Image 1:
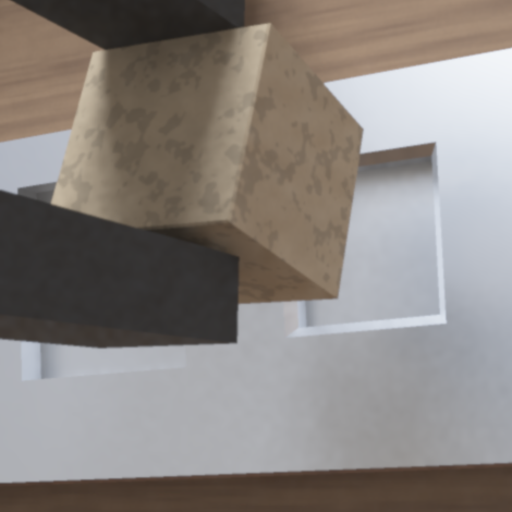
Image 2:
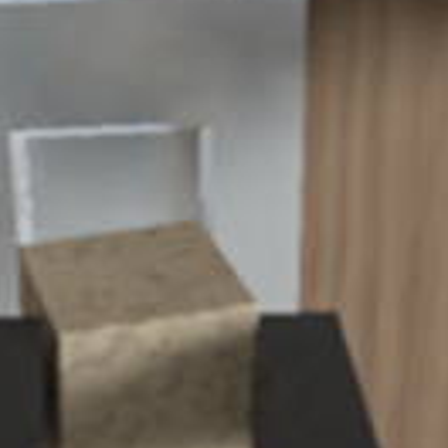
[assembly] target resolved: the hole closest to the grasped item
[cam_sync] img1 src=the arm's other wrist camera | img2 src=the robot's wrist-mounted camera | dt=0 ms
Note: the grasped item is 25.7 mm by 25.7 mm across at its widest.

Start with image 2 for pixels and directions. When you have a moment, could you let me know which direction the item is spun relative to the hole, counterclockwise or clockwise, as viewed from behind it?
Clockwise
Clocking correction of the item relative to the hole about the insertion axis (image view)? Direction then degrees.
CCW 3 deg
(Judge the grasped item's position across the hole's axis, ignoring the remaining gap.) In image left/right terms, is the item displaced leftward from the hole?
Yes
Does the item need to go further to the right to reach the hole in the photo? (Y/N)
Y
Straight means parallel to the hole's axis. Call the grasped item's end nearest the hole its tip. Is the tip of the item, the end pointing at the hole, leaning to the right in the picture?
No
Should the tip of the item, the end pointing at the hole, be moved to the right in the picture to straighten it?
Yes
